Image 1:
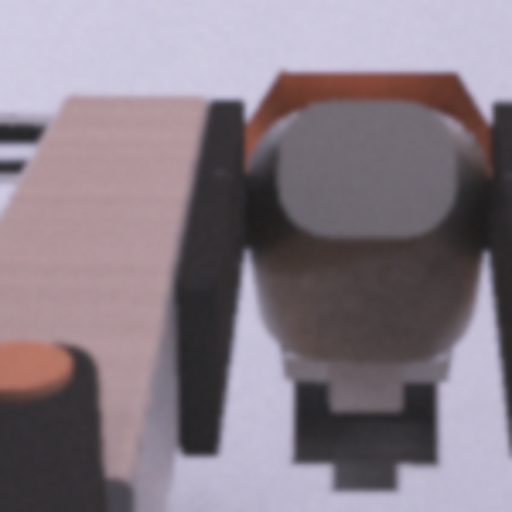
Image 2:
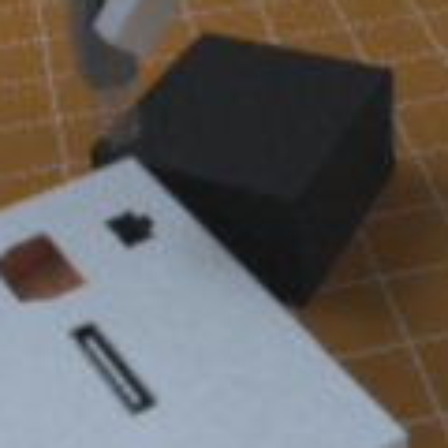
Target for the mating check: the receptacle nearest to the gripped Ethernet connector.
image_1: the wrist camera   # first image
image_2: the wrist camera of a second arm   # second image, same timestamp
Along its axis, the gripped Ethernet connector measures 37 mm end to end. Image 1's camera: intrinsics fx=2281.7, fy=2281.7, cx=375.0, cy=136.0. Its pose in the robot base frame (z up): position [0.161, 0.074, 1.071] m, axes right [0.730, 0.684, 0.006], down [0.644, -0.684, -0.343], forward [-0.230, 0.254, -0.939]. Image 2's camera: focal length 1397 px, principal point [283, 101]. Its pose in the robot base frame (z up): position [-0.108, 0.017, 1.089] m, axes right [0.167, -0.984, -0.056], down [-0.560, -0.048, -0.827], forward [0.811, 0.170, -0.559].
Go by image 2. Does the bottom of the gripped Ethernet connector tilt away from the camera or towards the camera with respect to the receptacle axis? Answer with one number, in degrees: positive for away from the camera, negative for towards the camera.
0

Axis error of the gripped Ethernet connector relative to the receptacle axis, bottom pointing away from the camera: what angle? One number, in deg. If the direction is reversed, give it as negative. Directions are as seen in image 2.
0

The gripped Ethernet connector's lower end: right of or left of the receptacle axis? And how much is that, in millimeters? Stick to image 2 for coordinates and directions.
0.2 mm right
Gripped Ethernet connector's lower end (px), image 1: [366, 337]
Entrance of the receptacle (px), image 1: [365, 423]
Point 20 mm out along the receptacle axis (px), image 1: [366, 362]
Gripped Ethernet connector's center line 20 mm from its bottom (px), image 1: [367, 254]
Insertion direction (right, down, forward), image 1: [-0.01, 0.34, 0.94]
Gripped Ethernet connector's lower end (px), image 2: [115, 130]
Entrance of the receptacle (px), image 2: [129, 229]
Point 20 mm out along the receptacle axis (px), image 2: [118, 160]
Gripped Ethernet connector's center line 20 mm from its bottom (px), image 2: [103, 53]
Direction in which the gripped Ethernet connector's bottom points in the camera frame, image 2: [0.05, 0.83, 0.56]
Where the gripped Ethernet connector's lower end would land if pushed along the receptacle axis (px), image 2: [129, 228]
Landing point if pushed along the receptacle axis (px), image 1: [365, 425]
